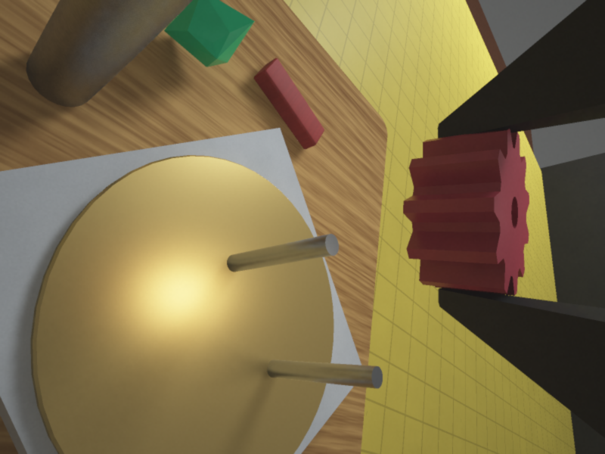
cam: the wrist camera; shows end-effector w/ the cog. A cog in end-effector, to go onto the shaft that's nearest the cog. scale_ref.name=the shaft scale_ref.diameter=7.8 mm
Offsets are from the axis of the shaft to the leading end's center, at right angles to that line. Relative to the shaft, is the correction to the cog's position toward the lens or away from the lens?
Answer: Toward the lens
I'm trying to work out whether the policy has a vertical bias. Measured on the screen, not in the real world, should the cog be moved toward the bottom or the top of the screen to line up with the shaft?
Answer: Bottom
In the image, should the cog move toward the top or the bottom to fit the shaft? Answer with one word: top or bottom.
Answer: bottom
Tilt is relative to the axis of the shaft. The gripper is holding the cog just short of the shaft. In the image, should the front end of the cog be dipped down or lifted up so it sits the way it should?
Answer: down
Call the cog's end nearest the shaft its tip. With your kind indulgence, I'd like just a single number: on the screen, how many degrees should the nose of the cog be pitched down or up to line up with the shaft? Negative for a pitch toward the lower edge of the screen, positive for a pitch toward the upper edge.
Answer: -11°
